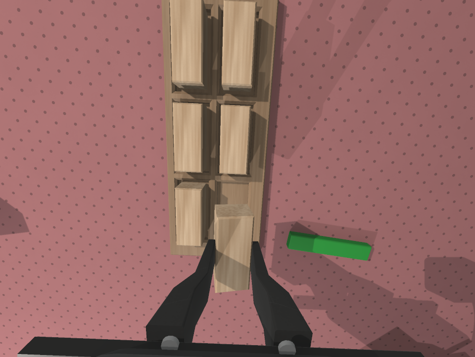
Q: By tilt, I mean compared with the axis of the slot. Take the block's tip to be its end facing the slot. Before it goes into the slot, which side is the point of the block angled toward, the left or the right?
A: It's angled toward the left.

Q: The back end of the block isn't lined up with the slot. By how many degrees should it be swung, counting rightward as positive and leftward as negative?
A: -10°

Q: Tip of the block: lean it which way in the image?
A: Right
